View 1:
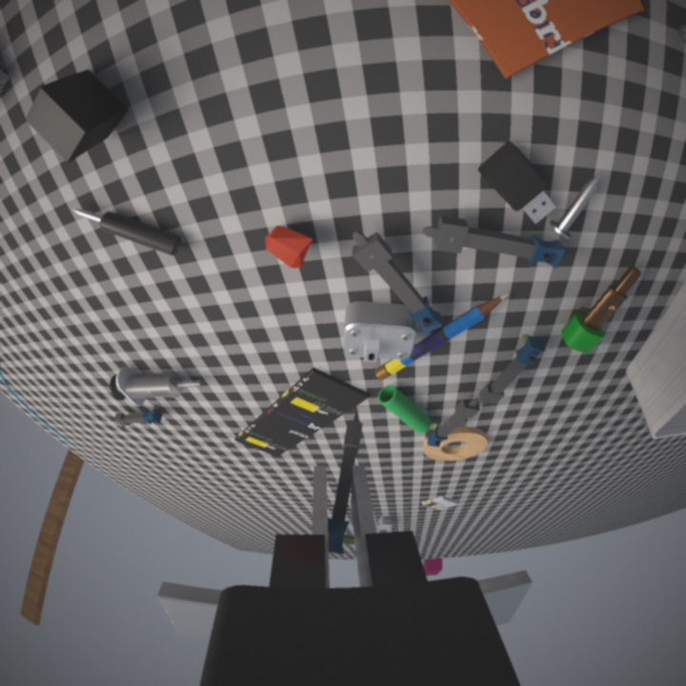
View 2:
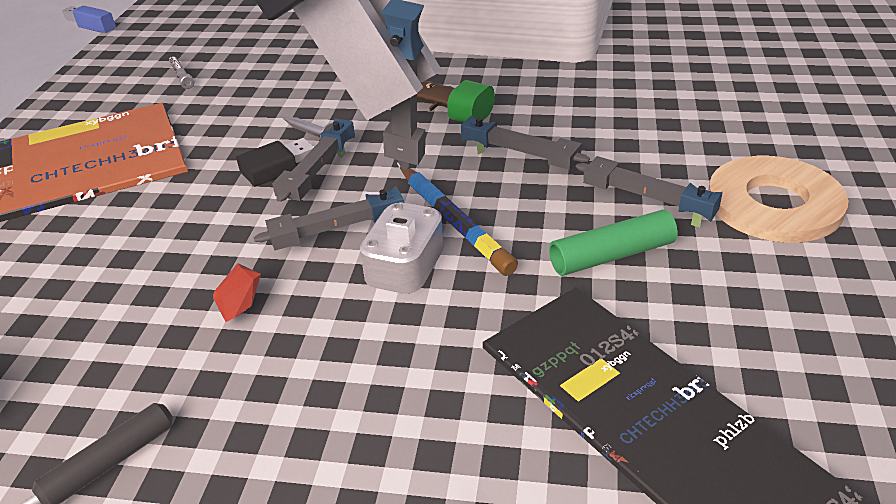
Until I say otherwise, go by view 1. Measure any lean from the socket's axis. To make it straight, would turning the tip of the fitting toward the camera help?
No
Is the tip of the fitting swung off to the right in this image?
Yes.
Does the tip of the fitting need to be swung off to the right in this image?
No.
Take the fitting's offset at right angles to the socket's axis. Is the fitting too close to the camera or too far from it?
Too far
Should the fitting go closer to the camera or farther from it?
Closer
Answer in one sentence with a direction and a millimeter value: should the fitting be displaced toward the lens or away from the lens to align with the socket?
It should be displaced 6.5 mm toward the lens.
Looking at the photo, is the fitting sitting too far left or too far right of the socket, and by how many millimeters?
Too far left, 6.1 mm
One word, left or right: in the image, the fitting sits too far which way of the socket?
left
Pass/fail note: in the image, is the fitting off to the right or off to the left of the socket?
Off to the left
